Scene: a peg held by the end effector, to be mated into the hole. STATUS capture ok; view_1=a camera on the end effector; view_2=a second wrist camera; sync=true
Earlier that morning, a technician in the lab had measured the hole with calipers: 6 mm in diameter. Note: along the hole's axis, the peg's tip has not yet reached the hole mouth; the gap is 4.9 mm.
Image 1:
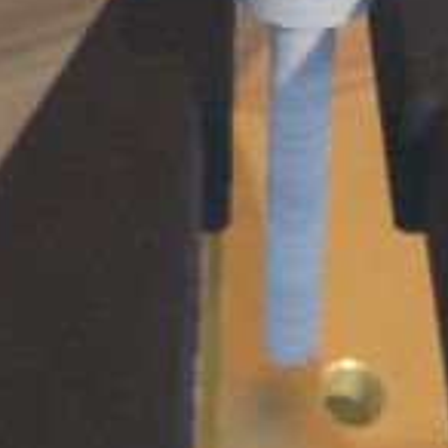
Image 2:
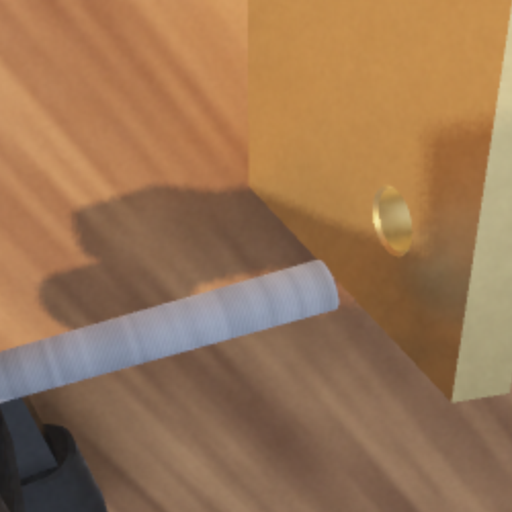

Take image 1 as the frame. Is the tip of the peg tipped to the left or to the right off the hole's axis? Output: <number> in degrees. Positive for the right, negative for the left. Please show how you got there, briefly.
Tip at (290, 340)
30 mm back along its center line: (300, 98)
If it were straight, that would be at (352, 106)
The difference has a component of 51.7 px to the left
At about 12.66 px/mm, that's 51.7 / 12.66 = 4.1 mm
Its rear end leans asin(4.1 / 30) = 8° that way, so its tip points to the right
=> 8
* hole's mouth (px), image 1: (352, 393)
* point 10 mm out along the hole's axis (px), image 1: (374, 326)
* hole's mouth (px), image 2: (391, 220)
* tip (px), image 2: (326, 284)
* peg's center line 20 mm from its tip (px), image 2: (125, 341)
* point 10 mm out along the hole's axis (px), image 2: (281, 241)
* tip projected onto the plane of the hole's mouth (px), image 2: (378, 275)
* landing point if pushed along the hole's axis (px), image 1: (281, 372)
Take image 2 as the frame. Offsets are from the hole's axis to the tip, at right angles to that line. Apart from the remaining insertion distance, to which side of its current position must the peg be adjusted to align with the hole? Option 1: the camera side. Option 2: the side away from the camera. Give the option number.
1
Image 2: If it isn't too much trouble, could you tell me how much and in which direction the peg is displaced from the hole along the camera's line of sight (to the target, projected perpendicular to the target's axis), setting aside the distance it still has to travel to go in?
5.0 mm away from the camera
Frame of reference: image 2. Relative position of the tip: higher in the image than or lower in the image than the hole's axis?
lower
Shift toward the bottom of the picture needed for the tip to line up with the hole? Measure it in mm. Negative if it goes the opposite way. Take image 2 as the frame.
-4.8
